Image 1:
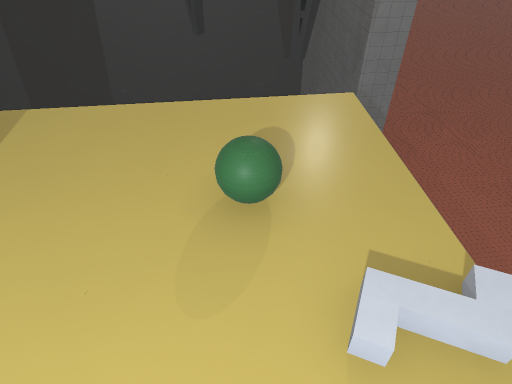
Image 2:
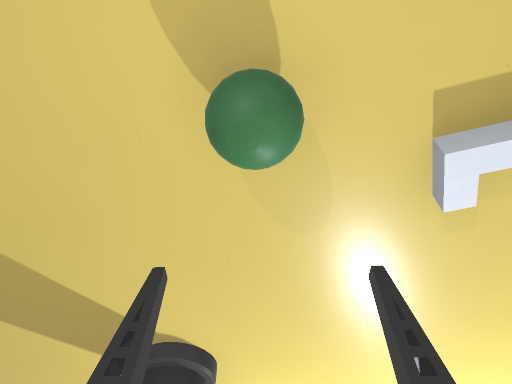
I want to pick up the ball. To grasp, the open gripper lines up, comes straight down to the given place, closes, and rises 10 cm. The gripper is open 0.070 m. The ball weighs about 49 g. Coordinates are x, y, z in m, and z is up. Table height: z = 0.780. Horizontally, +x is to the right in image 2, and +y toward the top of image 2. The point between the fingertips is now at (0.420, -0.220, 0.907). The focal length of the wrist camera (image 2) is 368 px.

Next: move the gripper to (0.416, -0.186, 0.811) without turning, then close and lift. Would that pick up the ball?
No
